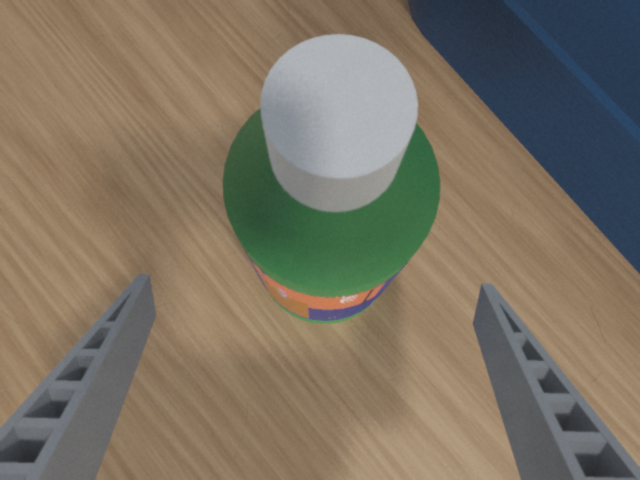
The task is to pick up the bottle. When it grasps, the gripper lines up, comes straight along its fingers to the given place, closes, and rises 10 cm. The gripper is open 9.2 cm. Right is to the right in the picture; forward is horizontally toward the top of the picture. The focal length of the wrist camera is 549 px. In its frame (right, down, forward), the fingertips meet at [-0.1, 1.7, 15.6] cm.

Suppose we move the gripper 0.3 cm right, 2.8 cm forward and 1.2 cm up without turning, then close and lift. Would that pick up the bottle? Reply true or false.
true

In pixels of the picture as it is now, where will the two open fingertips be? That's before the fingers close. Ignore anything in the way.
[158, 187] and [493, 196]

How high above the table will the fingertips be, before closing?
8.1 cm
